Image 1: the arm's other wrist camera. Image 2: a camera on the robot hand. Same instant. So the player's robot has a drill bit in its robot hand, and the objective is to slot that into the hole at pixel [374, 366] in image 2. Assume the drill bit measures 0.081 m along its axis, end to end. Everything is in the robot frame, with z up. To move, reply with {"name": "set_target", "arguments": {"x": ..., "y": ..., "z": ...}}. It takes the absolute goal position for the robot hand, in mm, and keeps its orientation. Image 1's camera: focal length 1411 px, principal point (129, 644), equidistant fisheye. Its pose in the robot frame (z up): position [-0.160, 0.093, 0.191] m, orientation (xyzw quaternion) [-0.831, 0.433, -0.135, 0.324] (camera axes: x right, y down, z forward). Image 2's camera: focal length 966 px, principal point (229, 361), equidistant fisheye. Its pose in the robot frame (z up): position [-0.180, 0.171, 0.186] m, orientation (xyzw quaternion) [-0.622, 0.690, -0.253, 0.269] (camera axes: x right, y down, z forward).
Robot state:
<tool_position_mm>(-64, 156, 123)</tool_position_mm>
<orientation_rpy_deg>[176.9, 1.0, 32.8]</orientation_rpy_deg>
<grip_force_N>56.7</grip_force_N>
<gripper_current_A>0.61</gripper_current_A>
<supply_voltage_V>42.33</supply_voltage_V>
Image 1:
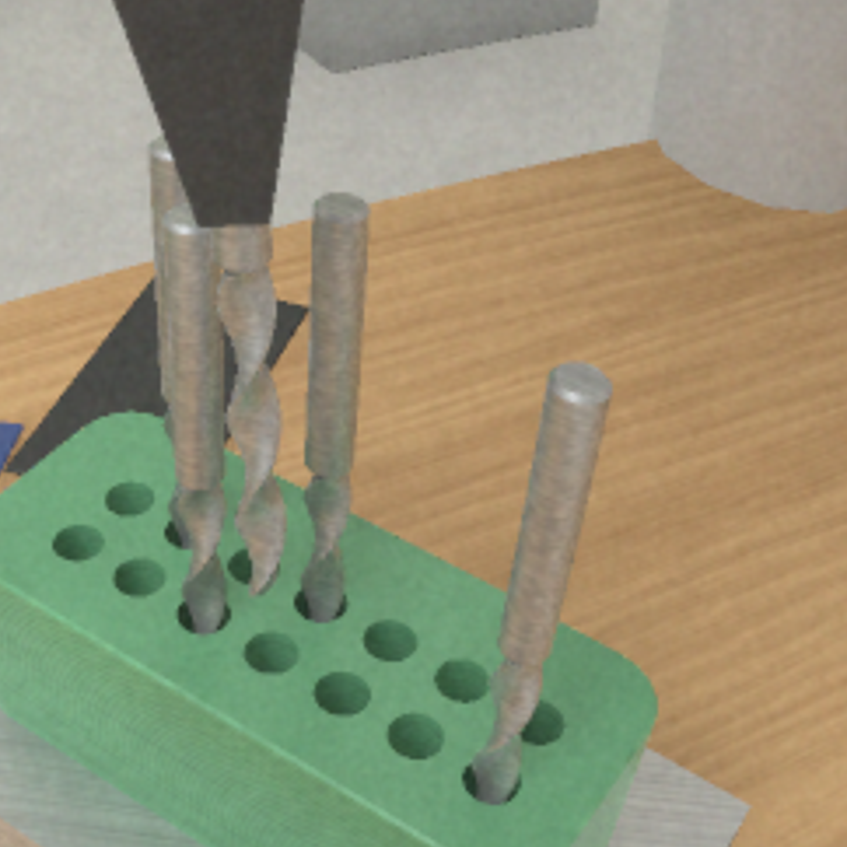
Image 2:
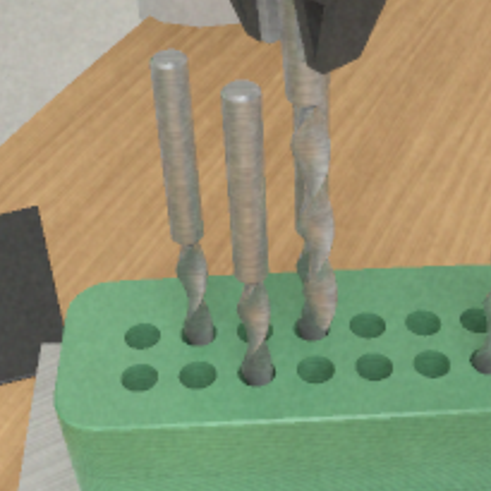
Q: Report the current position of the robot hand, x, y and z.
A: (-64, 156, 123)
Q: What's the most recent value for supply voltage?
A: 42.33 V
